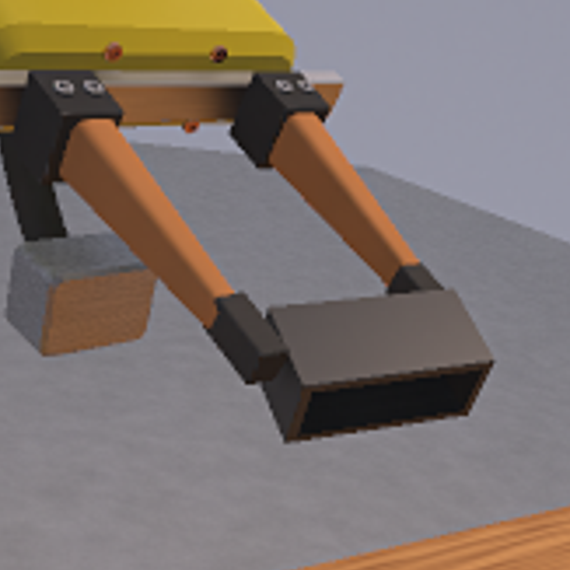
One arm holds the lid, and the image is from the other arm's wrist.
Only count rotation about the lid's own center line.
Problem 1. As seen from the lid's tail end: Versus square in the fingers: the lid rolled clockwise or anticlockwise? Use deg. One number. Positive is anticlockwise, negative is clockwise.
-12
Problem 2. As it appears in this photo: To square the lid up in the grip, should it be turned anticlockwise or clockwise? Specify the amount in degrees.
12 degrees clockwise
